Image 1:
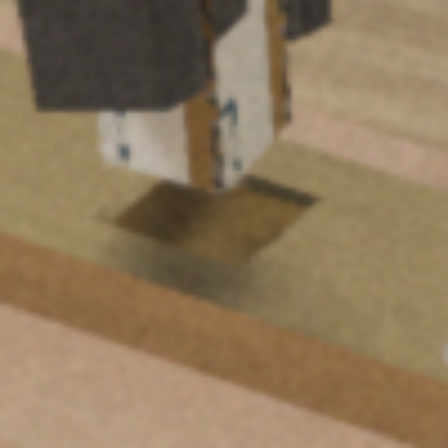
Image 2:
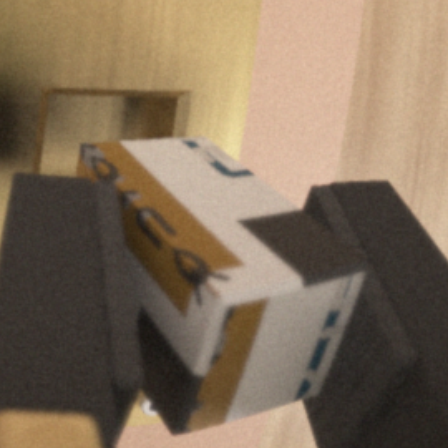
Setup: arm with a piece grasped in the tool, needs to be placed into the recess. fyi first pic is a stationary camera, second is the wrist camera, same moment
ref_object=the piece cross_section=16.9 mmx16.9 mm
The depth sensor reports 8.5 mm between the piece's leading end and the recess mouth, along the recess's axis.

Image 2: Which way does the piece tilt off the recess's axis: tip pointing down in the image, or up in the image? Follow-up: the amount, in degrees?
up, 5 deg
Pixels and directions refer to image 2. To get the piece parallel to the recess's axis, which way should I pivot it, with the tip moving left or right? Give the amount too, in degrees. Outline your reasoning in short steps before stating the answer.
Tip at (131, 198)
30 mm back along its center line: (262, 339)
If it were straight, that would be at (229, 327)
The difference has a component of 39.0 px right
At about 10.15 px/mm, that's 39.0 / 10.15 = 3.8 mm
Its tail end leans asin(3.8 / 30) = 7° that way, so its tip points left
=> right, 7 deg
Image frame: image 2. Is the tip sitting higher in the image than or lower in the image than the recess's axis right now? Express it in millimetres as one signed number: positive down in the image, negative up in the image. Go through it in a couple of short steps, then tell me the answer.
Tip at (131, 198), recess at (109, 162)
Gap along the axis ≈ 8.5 mm
Pushed straight in, it lands at (112, 173)
Its miss has a component of 10.6 px down in the image
Scale that way ≈ 6.7 px/mm
Offset = 10.6 / 6.7 = 1.6 mm
=> 1.6
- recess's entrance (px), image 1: (207, 208)
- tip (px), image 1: (198, 145)
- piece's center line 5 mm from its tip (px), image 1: (195, 111)
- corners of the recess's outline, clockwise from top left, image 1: (105, 216), (178, 157), (308, 199), (237, 261)
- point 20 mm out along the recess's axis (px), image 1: (218, 62)
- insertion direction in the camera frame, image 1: [-0.08, 0.85, 0.51]
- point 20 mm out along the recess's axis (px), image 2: (158, 227)
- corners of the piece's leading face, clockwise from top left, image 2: (83, 146), (195, 139), (173, 242), (64, 254)
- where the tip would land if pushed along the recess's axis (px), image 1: (193, 206)
